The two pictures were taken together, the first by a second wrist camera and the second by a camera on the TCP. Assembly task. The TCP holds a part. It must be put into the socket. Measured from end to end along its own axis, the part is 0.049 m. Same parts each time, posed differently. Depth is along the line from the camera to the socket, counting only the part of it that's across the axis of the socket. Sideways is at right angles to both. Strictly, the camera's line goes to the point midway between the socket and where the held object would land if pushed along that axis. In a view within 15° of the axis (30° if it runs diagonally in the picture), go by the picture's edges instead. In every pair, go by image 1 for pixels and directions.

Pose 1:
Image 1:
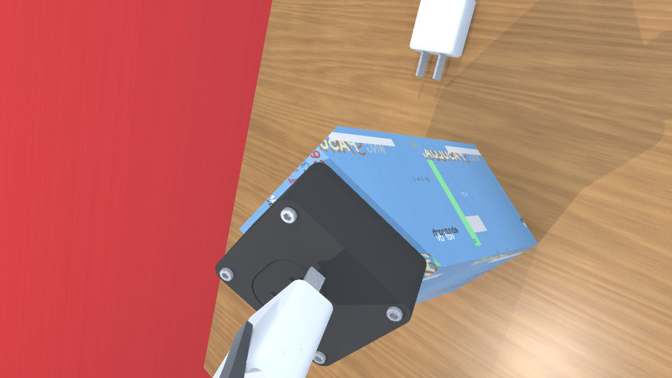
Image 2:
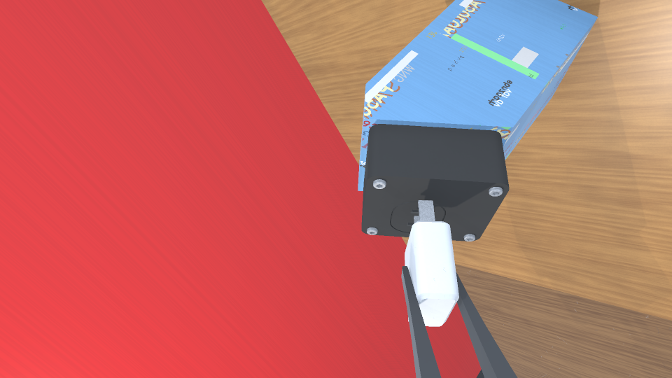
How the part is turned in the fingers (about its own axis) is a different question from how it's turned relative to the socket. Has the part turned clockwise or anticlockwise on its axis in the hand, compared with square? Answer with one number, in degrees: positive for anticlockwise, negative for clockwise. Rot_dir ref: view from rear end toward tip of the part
0
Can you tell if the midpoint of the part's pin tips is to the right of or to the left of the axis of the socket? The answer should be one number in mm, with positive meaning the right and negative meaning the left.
+4
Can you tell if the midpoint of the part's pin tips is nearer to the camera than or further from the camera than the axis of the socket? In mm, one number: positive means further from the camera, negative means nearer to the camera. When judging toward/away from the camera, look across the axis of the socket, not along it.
-13
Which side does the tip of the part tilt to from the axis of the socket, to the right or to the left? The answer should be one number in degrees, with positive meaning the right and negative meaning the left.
-3
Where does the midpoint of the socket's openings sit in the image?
[287, 292]

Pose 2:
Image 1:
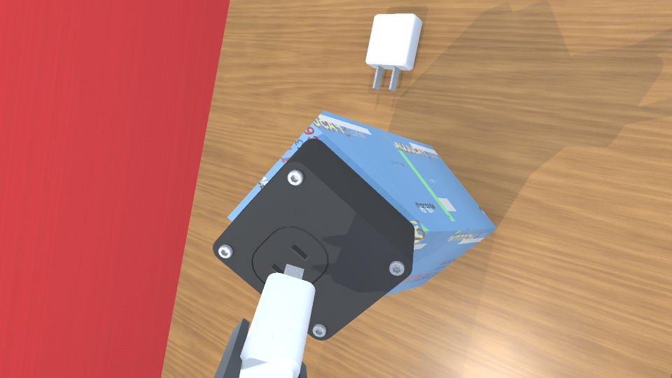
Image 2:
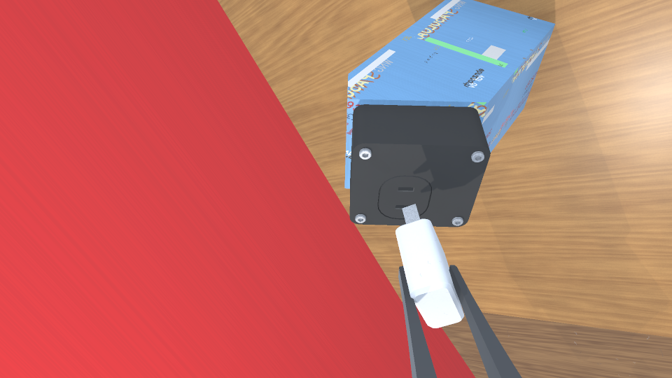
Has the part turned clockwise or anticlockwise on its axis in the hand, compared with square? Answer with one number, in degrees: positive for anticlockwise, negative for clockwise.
+23
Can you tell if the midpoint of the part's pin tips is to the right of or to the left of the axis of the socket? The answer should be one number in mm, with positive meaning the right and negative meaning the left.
+3
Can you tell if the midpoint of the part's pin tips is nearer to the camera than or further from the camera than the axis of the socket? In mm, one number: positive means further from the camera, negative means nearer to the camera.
-3
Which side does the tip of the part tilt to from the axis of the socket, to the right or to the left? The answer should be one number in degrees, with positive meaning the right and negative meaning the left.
-7
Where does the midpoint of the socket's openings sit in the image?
[289, 262]

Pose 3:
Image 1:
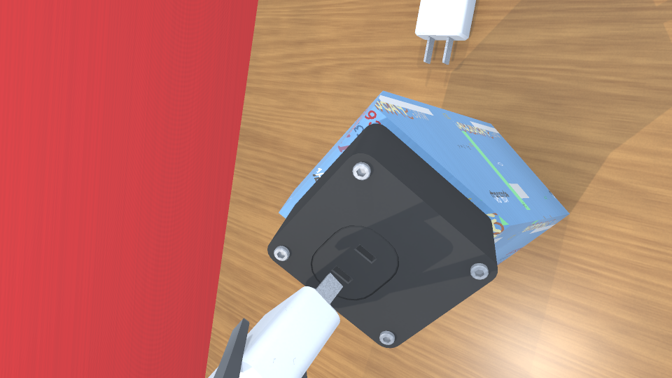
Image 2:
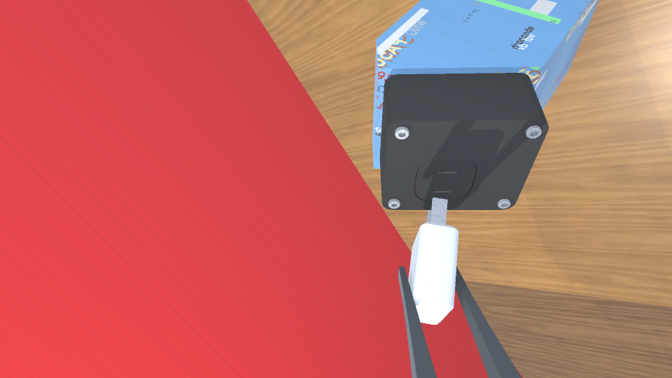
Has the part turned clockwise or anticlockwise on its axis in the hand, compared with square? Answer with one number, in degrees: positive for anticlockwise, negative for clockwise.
+2
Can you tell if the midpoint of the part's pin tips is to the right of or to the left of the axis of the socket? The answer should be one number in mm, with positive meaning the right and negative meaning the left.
-6
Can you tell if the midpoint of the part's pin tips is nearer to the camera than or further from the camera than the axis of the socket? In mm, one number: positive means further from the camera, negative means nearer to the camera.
+10
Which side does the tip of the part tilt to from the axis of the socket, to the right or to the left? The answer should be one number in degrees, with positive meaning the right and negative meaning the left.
+13
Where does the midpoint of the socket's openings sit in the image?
[353, 264]

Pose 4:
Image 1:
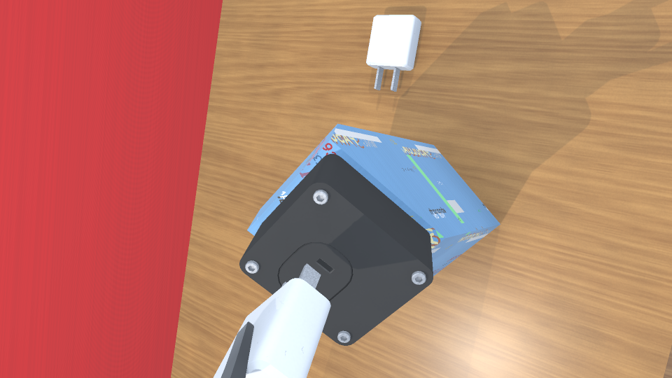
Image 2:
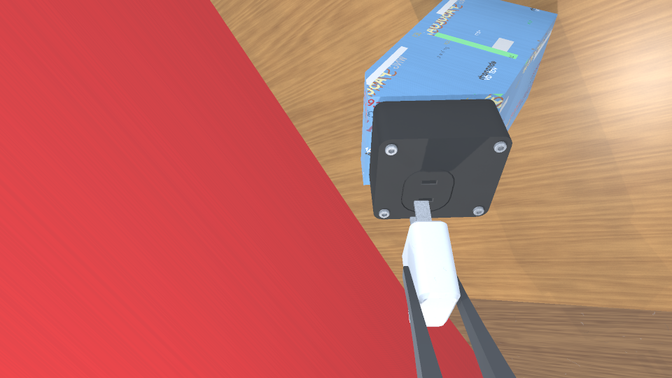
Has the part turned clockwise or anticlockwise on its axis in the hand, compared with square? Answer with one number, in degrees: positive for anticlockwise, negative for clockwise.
0
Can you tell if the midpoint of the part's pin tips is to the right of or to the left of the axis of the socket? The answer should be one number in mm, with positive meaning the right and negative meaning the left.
-4
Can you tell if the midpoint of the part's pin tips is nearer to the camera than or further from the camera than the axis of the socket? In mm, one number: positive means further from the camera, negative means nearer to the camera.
-12
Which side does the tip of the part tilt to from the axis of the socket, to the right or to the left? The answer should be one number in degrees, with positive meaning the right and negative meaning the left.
+4
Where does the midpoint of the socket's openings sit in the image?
[314, 275]

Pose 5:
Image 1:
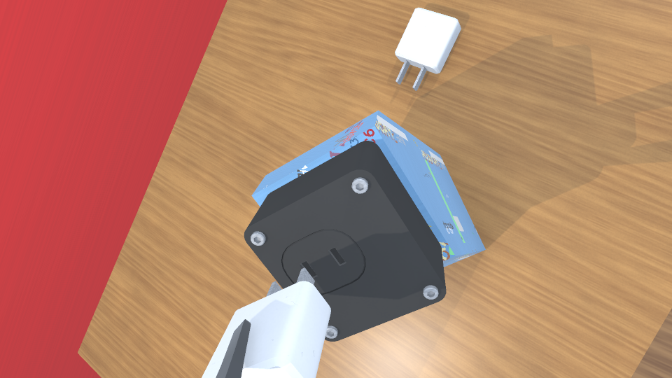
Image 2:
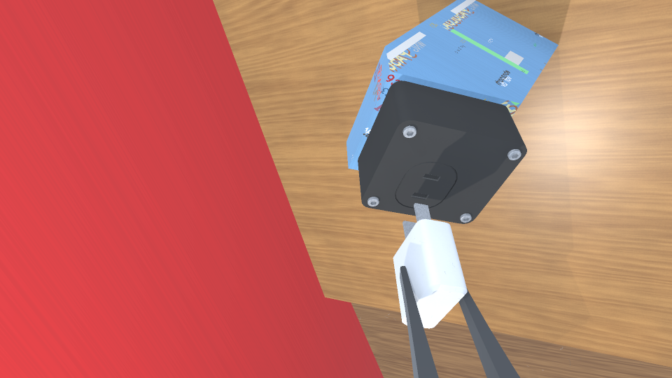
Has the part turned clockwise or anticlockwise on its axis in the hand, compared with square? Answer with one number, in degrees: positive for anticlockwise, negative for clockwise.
-16
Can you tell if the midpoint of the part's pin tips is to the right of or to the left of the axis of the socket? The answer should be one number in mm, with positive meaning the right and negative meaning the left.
-8
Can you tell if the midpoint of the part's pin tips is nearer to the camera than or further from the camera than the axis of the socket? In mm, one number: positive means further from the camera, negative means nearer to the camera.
+4
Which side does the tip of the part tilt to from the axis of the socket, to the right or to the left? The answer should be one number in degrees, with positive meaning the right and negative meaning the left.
0
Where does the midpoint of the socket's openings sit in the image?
[322, 263]

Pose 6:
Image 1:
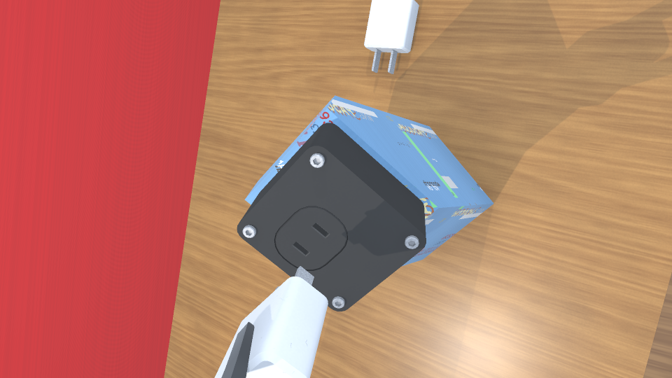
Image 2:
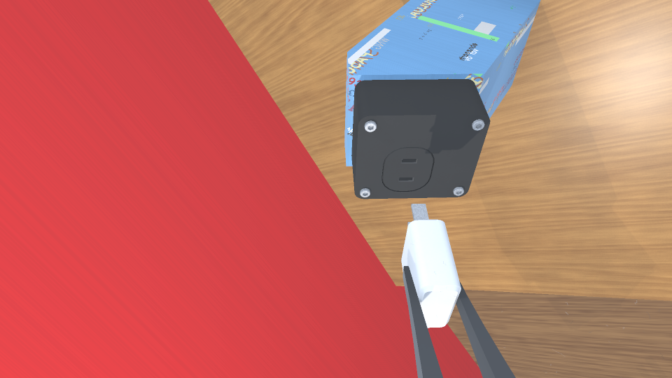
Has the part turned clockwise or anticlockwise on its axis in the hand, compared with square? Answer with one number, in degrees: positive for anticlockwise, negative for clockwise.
0
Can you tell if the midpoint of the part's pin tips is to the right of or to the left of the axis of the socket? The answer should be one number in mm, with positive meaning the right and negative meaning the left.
0
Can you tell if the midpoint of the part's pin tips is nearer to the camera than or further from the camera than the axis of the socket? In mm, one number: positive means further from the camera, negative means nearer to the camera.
0
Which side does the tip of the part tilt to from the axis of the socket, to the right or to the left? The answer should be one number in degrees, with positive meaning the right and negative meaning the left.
0
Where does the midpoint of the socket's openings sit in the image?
[310, 239]
